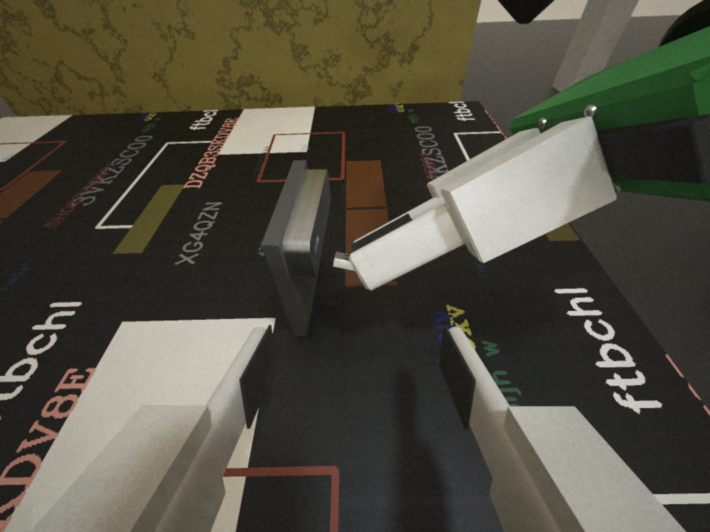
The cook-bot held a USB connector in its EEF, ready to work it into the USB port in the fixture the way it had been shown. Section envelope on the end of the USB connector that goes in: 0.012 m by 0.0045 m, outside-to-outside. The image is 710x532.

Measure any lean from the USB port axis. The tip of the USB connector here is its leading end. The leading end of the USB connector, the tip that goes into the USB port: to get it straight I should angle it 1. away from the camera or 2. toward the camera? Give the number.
1
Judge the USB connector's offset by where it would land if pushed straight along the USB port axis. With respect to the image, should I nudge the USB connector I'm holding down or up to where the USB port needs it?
up
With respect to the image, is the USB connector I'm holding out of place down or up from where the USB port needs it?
down
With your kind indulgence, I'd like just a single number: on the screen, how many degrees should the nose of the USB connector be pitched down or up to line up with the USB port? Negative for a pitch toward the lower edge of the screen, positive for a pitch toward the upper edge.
-11°
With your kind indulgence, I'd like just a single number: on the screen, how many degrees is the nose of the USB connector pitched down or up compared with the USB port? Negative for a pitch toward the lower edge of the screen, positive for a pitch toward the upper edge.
+11°
